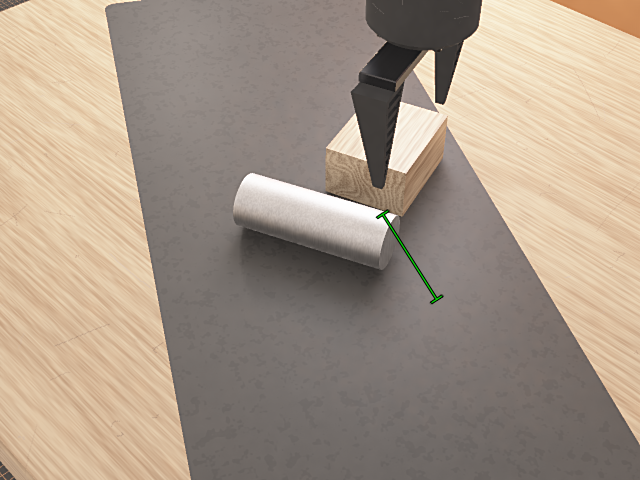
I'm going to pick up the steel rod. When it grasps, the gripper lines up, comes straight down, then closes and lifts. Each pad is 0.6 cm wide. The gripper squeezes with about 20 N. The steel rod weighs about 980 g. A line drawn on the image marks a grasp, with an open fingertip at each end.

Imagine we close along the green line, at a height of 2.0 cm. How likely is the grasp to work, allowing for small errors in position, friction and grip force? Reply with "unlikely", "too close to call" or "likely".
unlikely
